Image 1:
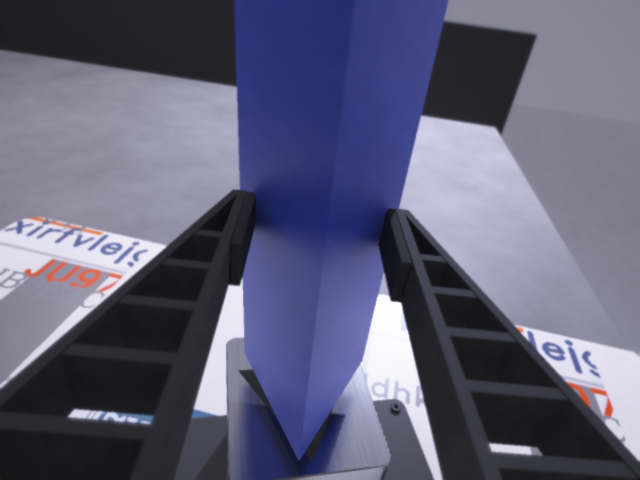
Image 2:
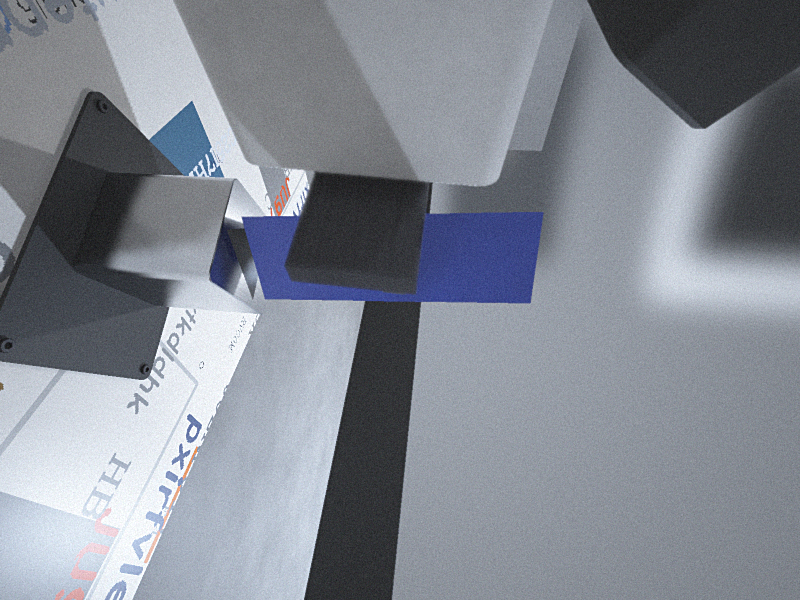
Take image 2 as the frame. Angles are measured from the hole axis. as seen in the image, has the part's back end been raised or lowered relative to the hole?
it's been raised.

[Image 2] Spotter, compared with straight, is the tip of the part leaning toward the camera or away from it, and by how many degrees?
Away from the camera, 3°

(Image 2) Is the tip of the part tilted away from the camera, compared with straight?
Yes

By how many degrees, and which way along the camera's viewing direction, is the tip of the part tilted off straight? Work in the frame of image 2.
3° away from the camera

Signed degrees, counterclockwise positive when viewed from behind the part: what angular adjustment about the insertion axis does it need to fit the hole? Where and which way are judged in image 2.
+11

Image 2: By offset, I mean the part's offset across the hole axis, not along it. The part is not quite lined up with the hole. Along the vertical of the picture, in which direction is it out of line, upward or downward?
Upward

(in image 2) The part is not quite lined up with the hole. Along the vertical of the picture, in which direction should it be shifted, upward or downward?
Downward

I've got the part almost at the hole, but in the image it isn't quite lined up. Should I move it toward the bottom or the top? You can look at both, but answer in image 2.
bottom

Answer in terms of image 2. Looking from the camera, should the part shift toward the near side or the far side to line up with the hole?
Far side

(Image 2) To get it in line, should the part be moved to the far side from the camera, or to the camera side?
To the far side from the camera, 2.8 mm.
